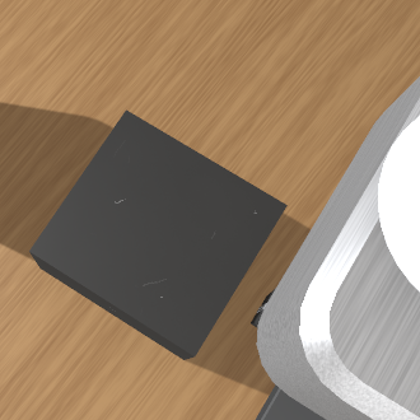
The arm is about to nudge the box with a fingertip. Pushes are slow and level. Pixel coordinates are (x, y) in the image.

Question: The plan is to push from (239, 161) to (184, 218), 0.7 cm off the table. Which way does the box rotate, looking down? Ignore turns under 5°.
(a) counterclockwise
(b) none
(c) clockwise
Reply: b
